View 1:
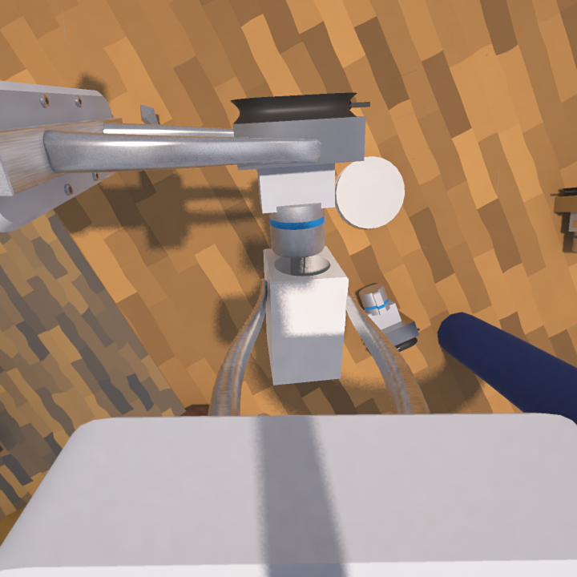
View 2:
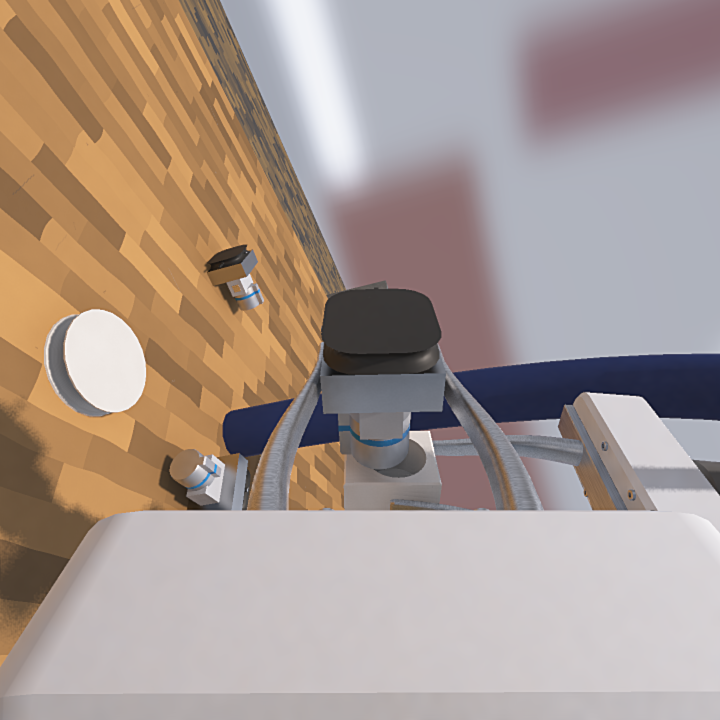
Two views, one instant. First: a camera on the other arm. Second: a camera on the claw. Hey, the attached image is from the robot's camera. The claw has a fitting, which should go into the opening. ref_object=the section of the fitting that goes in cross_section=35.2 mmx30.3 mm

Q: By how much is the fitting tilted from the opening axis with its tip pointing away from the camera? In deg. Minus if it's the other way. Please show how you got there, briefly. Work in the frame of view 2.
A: Tip at [379, 448]
50 mm back along its center line: [379, 368]
If it were straight, that would be at [381, 365]
The difference has a component of 2.8 px towards the camera
At about 1.13 px/mm, that's 2.8 / 1.13 = 2.5 mm
Its tail end leans asin(2.5 / 50) = 3° that way, so its tip points away from the camera
So: 3
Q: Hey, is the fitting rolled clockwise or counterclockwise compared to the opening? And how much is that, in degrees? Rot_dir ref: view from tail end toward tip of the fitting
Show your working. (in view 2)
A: Across its tip, its midline runs from [347, 449] to [411, 447]
Matched to the opening, that would run from [347, 449] to [411, 447]
So it's rolled about 0°
So: 0 deg
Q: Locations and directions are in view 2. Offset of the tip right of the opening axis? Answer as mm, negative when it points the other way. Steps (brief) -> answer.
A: Tip at [379, 448], opening at [396, 455]
Gap along the axis ≈ 5.7 mm
Pushed straight in, it lands at [378, 456]
Its miss has a component of 17.2 px left
Scale that way ≈ 1.91 px/mm
Offset = 17.2 / 1.91 = 9.0 mm
So: -9.0
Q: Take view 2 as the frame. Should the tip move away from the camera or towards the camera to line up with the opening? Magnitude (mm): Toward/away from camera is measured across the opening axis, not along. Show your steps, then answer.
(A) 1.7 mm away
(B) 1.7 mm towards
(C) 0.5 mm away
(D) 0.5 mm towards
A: View 2: tip at [379, 448], opening at [396, 455]
View 1: tip at [298, 248], opening at [302, 264]
Let g be the gap along the axis, d the offset away from view 2's camera, and s the offset to the right in view 2
s ≈ -9.0 mm
In view 2 it looks 2.9 mm out along the axis: 0.74 g + 0.68 d + 0.02 s = 2.9
In view 1 it looks -2.4 mm across the axis (right is positive): 1.0 d + 0.08 s = -2.4
Solving: g = 5.7 mm, d = -1.7 mm
So: A
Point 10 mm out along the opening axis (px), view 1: [302, 247]
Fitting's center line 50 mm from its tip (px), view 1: [294, 156]
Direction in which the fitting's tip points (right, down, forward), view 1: [0.05, 0.90, 0.44]
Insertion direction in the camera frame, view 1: [0.00, 0.89, 0.45]
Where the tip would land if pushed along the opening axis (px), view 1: [298, 257]
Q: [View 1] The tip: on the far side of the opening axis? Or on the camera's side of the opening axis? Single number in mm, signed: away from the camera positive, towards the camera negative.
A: 8.9
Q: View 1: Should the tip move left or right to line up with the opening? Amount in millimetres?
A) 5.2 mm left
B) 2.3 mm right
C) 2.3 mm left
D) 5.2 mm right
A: B
